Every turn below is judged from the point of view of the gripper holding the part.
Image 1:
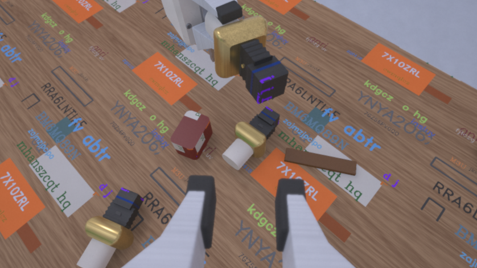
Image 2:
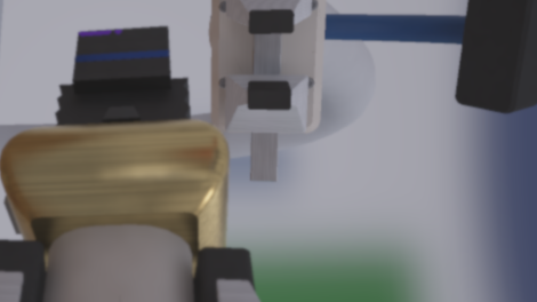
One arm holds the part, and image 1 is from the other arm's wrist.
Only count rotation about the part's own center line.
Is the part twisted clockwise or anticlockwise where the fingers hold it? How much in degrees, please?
Anticlockwise, 6.9°
